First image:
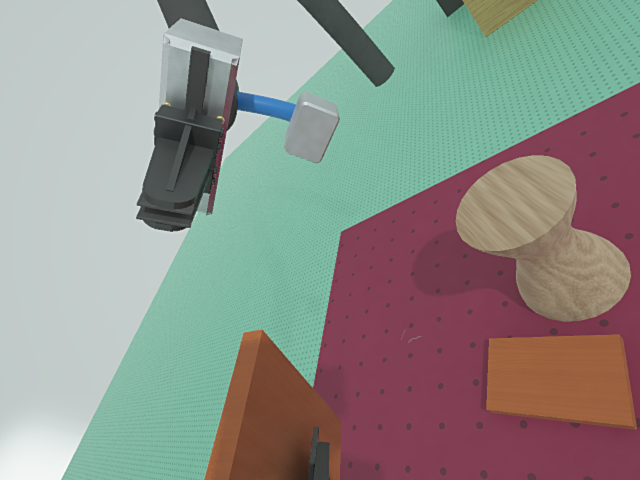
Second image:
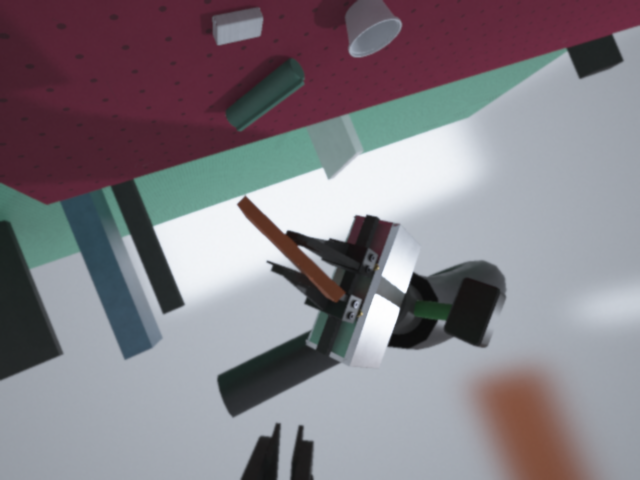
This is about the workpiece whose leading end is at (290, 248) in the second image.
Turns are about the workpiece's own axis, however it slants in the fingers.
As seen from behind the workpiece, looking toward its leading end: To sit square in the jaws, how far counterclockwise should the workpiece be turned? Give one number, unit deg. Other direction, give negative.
-23
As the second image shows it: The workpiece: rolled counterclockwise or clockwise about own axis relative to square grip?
Clockwise
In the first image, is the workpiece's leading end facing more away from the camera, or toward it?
Away
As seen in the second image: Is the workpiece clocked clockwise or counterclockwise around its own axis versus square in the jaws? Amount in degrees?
Clockwise, 23 degrees
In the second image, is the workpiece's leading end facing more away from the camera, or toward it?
Toward
